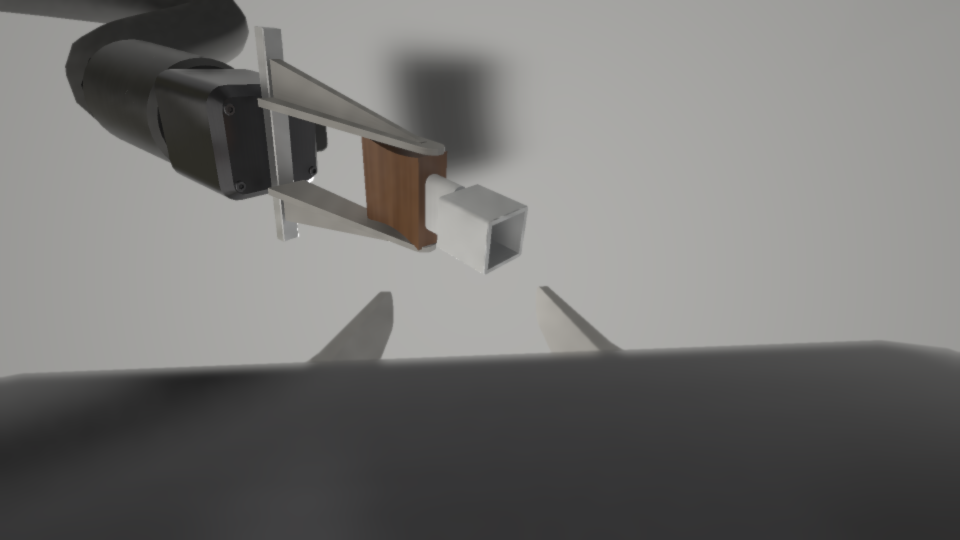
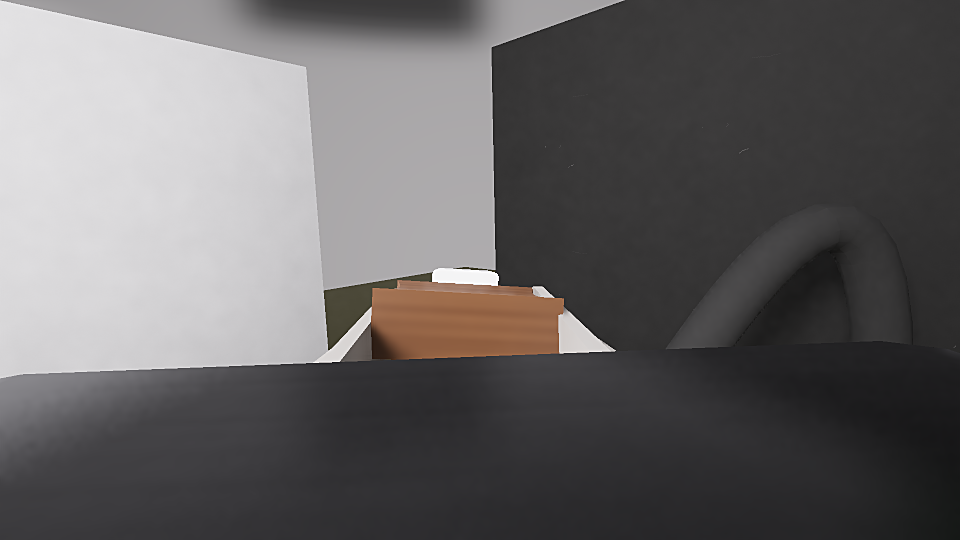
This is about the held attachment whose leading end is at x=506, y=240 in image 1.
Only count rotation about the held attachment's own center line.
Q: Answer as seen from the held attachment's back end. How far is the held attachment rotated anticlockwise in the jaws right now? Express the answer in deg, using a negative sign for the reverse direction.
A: -5
